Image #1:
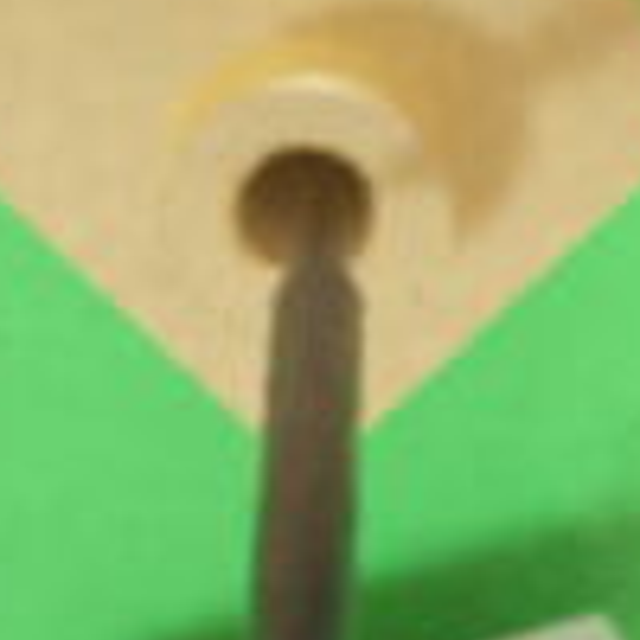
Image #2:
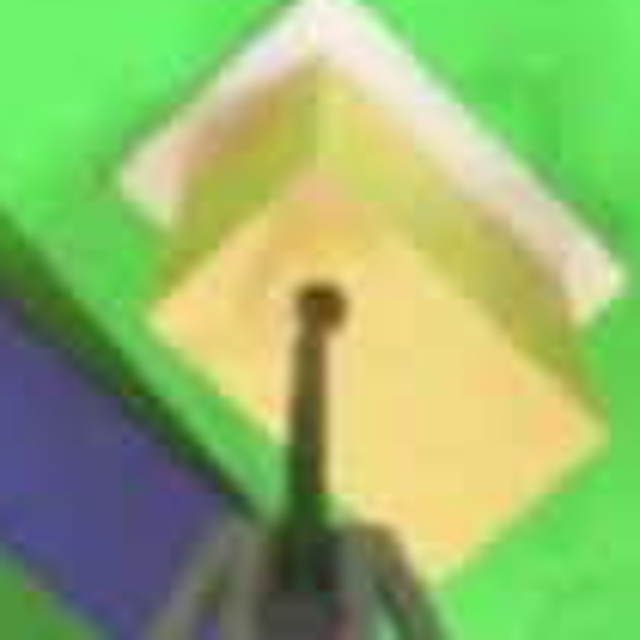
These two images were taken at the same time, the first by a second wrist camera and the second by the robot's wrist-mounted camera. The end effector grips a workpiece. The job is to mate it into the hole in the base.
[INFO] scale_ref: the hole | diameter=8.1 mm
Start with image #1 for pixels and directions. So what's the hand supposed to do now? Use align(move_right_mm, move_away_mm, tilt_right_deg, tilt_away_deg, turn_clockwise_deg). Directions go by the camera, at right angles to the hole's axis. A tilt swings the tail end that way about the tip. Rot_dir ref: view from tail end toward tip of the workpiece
align(-0.9, 0.1, 0, 0, 0)

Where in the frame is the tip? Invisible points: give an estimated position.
[321, 244]

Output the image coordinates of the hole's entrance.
[306, 216]

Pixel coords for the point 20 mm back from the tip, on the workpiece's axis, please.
[312, 410]

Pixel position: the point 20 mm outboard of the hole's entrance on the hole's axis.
[298, 378]

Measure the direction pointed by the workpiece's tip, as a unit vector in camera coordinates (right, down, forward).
[0.02, -0.26, 0.97]

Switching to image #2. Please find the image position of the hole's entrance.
[318, 309]

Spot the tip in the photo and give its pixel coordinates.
[311, 321]

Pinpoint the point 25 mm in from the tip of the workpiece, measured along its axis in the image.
[308, 410]

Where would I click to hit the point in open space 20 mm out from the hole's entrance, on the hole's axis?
[316, 376]

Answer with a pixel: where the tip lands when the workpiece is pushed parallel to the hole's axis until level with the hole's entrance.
[311, 309]

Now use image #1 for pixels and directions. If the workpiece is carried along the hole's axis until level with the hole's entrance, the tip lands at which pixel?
[322, 215]
